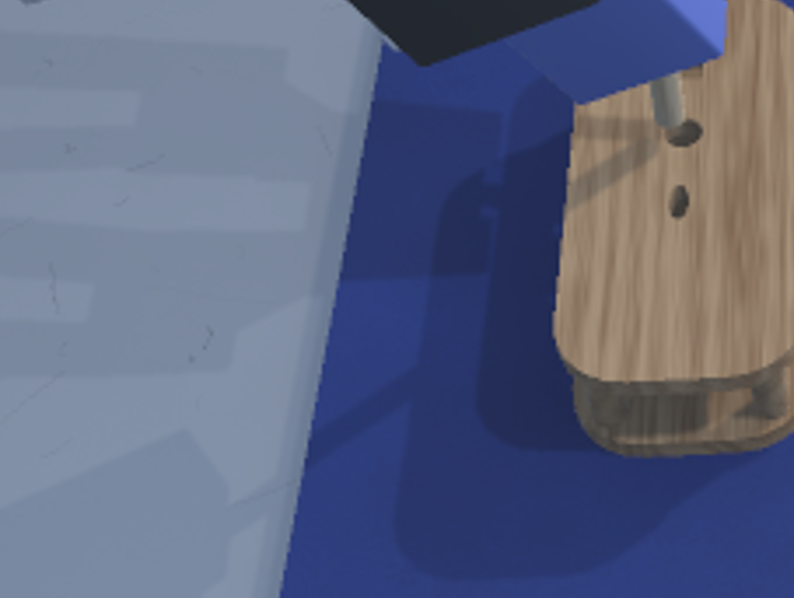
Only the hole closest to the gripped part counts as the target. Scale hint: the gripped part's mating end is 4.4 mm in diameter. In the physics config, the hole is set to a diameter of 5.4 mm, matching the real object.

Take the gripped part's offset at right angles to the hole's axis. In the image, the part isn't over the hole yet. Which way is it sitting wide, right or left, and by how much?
Left, 1 mm
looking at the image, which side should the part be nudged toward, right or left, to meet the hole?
right
